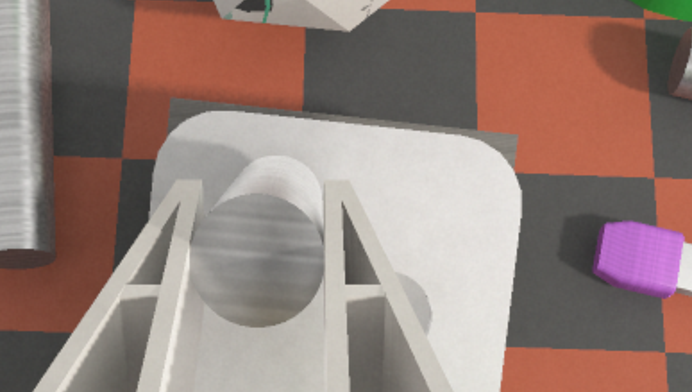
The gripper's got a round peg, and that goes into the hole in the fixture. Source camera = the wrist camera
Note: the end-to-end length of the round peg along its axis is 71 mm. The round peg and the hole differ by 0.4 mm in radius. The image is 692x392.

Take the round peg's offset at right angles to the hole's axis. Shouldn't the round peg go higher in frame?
No

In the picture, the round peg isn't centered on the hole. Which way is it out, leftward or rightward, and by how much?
Leftward, 21.5 mm

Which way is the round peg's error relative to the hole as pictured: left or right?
Left

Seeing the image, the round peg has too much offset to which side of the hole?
The left

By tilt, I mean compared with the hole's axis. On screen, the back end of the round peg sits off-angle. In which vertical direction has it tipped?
Down

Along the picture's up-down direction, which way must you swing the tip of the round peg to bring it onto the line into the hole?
Downward
